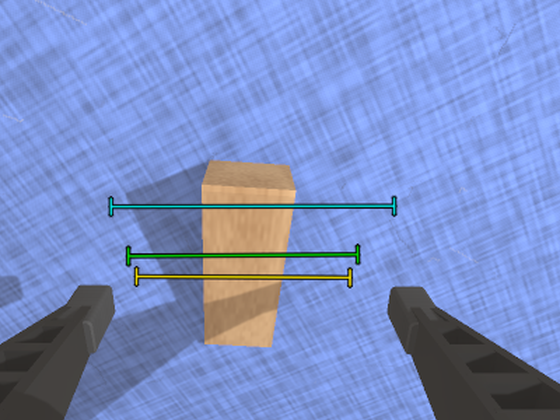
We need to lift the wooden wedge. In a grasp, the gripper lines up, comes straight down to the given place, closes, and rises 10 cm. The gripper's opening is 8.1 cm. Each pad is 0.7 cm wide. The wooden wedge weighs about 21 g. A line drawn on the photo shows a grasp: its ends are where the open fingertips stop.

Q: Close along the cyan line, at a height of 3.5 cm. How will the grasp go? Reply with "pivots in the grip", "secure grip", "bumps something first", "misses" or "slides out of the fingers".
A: misses
